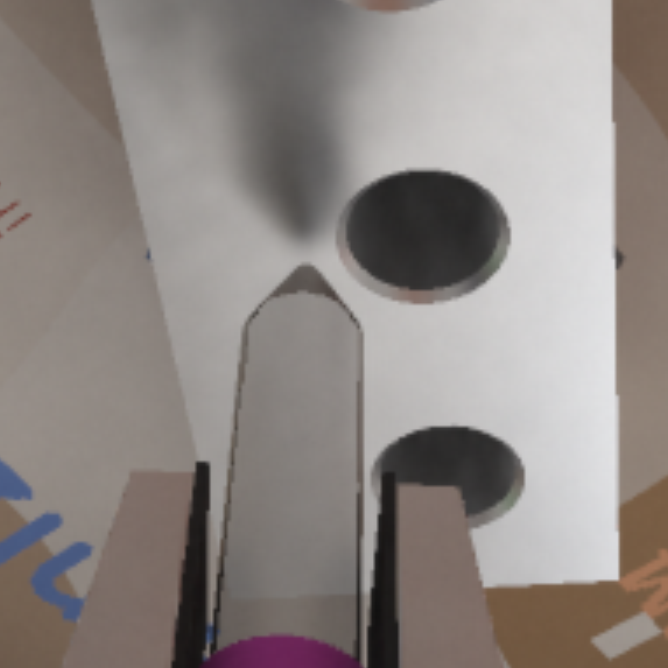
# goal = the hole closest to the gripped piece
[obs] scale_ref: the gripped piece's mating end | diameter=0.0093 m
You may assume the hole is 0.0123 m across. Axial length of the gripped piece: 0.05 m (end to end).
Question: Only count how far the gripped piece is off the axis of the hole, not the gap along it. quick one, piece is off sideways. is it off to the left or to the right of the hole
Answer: to the left

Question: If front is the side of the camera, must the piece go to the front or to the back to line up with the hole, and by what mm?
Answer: To the front, 2 mm.

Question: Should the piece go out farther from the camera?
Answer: No

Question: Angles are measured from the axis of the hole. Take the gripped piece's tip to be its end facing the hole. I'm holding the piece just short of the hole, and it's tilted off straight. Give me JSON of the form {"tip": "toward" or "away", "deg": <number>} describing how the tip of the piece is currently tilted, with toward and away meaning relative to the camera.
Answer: {"tip": "away", "deg": 4}

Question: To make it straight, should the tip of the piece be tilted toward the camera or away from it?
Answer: The tip should be tilted 4° toward the camera.
